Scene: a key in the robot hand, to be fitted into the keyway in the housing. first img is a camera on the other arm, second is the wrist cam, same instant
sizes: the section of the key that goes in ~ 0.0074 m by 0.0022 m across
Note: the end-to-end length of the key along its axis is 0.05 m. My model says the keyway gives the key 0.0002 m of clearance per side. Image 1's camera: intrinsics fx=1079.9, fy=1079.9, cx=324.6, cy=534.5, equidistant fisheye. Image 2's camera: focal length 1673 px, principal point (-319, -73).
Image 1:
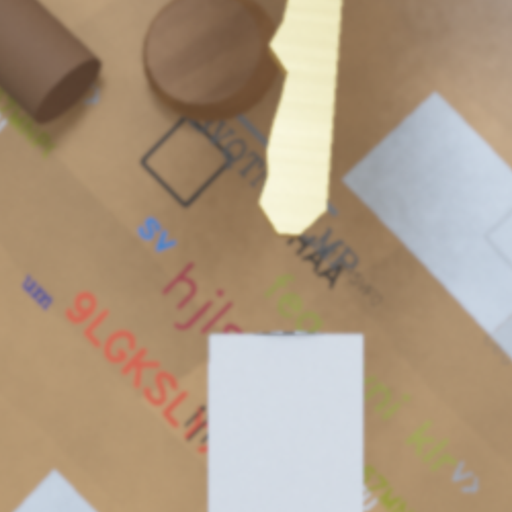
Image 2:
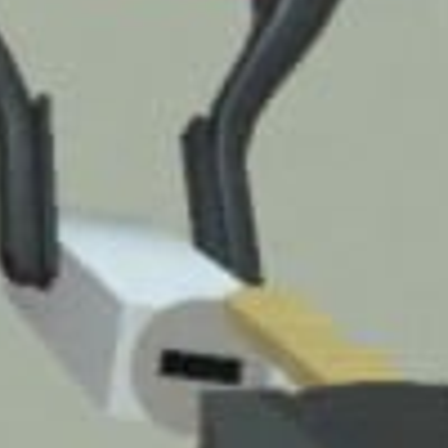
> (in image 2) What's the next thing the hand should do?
Swing the key's back end 4 degrees right, pivoting on its tip. Twist it 8 degrees clockwise, as seen from its back end. Move the key 1.2 mm left and 9.2 mm down in the image. Then push it straight in.
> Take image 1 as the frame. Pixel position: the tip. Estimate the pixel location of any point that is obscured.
(287, 235)
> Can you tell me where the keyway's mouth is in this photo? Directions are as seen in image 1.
(289, 342)
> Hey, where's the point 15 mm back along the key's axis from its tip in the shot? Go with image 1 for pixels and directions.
(298, 105)
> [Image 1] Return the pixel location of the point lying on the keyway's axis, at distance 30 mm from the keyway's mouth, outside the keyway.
(290, 98)
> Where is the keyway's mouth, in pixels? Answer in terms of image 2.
(200, 367)
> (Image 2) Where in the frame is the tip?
(255, 299)
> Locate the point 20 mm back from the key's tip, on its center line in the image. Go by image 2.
(335, 361)
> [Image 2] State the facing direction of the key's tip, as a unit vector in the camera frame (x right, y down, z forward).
[0.04, -0.01, 1.00]
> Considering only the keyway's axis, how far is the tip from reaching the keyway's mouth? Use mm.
10.2 mm
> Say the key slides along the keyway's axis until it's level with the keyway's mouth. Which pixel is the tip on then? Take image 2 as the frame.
(215, 270)
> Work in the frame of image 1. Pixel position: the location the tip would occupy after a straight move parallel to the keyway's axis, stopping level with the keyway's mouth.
(287, 328)
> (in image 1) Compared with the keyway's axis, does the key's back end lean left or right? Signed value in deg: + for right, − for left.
4
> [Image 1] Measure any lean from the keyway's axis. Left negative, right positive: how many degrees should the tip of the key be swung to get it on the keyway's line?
4°
